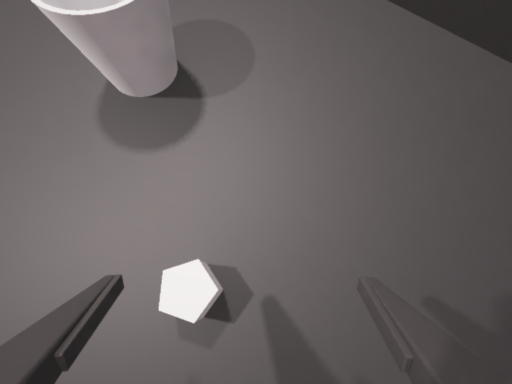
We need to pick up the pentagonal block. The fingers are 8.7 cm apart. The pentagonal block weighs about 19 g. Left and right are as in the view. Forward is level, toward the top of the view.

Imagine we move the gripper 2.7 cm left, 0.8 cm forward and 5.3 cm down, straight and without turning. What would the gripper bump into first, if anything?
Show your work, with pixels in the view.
Path of the gripper's tip: (241, 281) to (198, 268)
Height above the table: 8.4 cm to 3.0 cm
Nothing is in the way.
Answer: Nothing
